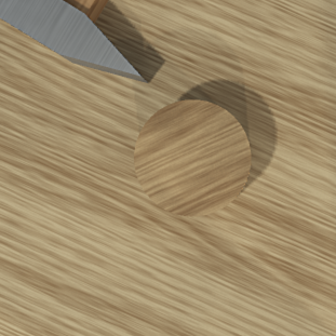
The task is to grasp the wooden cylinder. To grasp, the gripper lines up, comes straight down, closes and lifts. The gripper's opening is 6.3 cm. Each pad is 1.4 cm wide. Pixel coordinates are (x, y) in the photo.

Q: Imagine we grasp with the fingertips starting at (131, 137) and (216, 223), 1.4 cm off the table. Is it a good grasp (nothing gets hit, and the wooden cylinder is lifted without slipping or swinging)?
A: Yes
